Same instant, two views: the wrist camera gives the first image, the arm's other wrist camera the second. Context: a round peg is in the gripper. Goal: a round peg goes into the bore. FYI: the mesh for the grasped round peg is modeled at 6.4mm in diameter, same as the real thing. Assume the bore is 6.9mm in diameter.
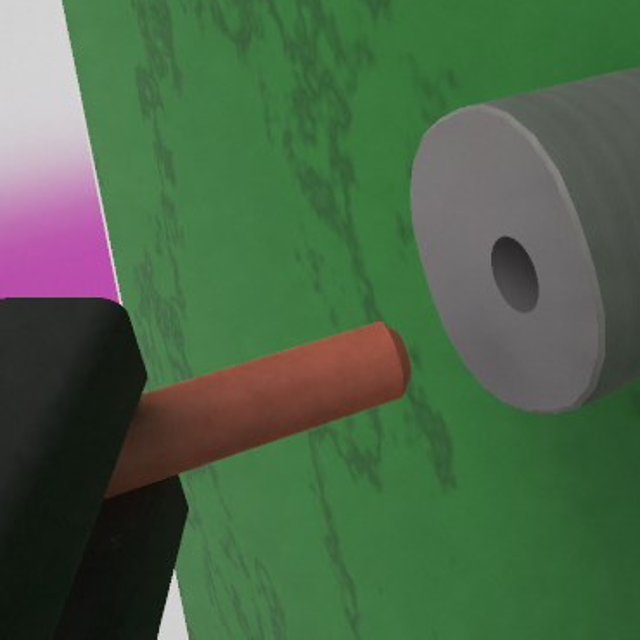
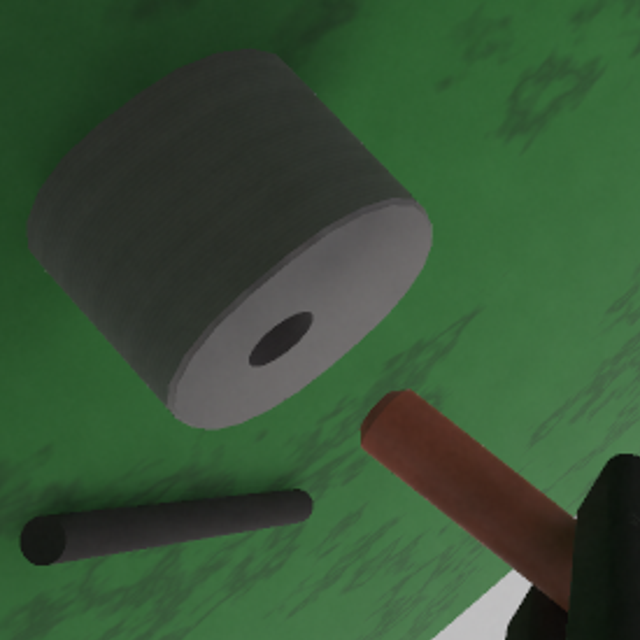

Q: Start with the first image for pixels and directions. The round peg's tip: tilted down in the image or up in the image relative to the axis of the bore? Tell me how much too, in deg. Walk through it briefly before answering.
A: Tip at (401, 355)
20 mm back along its center line: (148, 437)
If it were straight, that would be at (155, 450)
The difference has a component of 14.6 px up in the image
At about 14.17 px/mm, that's 14.6 / 14.17 = 1.0 mm
Its back end leans asin(1.0 / 20) = 3° that way, so its tip points down in the image
=> Down, 3 degrees
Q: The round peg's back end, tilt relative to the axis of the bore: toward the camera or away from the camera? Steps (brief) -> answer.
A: If it were straight, the round peg would be seen about 67° from end-on
It's seen about 75° from end-on
Its back end leans 75 - 67 = 8° away from the camera, so its tip points toward the camera
=> Away
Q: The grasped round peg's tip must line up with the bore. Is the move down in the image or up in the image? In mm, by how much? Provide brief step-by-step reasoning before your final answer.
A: Tip at (401, 355), bore at (514, 274)
Gap along the axis ≈ 11.4 mm
Pushed straight in, it lands at (513, 312)
Its miss has a component of 35.0 px down in the image
Scale that way ≈ 11.6 px/mm
Offset = 35.0 / 11.6 = 3.0 mm
=> Up, 3.0 mm
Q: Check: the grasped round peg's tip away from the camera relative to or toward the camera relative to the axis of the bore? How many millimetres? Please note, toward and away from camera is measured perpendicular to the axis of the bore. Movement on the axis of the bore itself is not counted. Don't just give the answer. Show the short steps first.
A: The first image: tip at (401, 355), bore at (514, 274)
The second image: tip at (377, 411), bore at (281, 339)
Let g be the gap along the axis, d the offset away from the first image's camera, and s the offset downward in the first image
s ≈ 3.0 mm
In the first image it looks 10.9 mm out along the axis: 0.85 g + 0.52 d - 0.01 s = 10.9
In the second image it looks 1.9 mm across the axis (right is positive): 0.99 d - 0.13 s = 1.9
Solving: g = 11.4 mm, d = 2.3 mm
=> Away, 2.3 mm
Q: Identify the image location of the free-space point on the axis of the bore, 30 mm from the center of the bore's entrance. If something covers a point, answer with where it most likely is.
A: (168, 399)
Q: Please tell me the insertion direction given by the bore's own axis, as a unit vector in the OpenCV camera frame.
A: [0.83, -0.21, 0.52]
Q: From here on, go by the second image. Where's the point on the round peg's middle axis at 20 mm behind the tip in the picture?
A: (563, 558)
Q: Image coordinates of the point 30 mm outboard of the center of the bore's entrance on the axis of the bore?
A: (510, 591)
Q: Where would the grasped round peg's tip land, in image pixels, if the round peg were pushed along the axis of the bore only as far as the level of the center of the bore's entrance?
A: (289, 315)
